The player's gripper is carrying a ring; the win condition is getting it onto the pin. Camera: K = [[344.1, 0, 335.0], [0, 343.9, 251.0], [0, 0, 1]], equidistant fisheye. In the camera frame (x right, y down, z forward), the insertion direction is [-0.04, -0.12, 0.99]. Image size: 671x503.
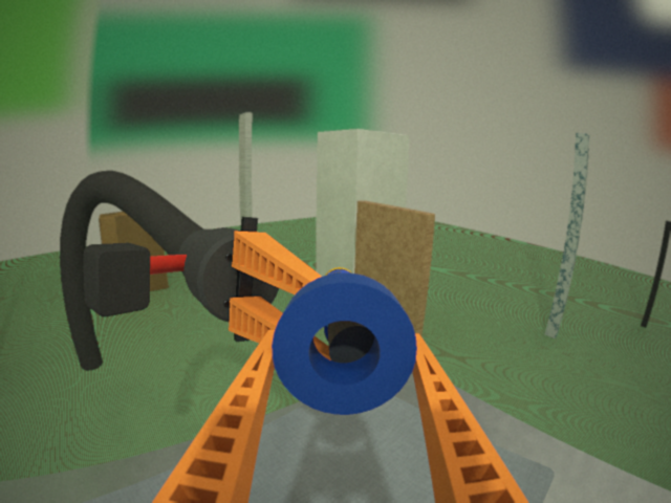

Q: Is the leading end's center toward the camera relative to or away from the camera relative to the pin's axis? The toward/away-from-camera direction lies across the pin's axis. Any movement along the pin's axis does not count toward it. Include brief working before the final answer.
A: Leading end at (343, 335), pin at (356, 351)
Gap along the axis ≈ 2.2 mm
Pushed straight on, it lands at (343, 333)
Its miss has a component of 20.2 px toward the camera
Scale that way ≈ 2.23 px/mm
Offset = 20.2 / 2.23 = 9.1 mm
=> Toward
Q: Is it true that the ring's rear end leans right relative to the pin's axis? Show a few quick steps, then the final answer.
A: Leading end at (343, 335)
10 mm back along its center line: (344, 344)
If it were straight, that would be at (345, 344)
The difference has a component of 1.4 px left
At about 2.68 px/mm, that's 1.4 / 2.68 = 0.5 mm
Its rear end leans asin(0.5 / 10) = 3° that way, so its leading end points right
=> No
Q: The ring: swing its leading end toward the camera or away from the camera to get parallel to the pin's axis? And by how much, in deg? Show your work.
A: Leading end at (343, 335)
10 mm back along its center line: (344, 344)
If it were straight, that would be at (345, 344)
The difference has a component of 0.5 px toward the camera
At about 2.45 px/mm, that's 0.5 / 2.45 = 0.2 mm
Its rear end leans asin(0.2 / 10) = 1° that way, so its leading end points away from the camera
=> Toward, 1°
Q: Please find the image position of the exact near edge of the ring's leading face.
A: (330, 274)
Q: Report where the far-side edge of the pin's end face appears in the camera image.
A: (361, 374)
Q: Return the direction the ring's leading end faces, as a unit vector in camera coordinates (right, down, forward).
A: [0.01, -0.11, 0.99]
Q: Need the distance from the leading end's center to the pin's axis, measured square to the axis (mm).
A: 9.7 mm
